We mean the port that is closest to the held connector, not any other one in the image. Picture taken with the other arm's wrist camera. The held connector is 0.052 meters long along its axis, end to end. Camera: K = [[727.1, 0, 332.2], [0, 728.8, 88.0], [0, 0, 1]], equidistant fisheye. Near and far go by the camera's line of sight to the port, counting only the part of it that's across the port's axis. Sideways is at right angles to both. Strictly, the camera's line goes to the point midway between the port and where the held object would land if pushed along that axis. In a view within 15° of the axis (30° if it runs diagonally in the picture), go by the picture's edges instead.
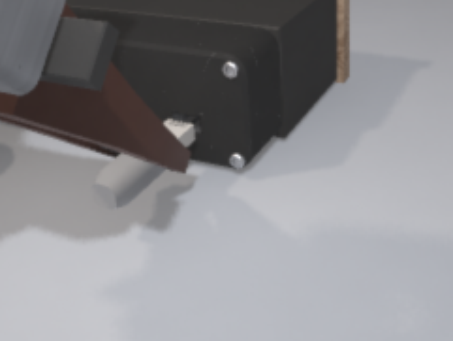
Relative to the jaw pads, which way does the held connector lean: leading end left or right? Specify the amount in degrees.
right, 3°

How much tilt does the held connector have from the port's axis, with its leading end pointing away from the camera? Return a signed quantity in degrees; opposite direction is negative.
-1

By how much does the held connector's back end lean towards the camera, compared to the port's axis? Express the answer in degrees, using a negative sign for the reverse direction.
-1

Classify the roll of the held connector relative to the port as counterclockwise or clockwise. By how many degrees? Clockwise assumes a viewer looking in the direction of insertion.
clockwise, 1°

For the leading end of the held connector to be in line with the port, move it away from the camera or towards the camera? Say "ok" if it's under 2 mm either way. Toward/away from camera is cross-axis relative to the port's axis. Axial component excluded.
ok
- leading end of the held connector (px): x=181, y=129
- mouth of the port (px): x=187, y=122
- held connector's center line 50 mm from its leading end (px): x=106, y=194
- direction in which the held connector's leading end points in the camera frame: [0.36, -0.40, 0.85]
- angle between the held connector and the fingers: 43°
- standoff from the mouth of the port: 5.1 mm
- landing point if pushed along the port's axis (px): x=188, y=123
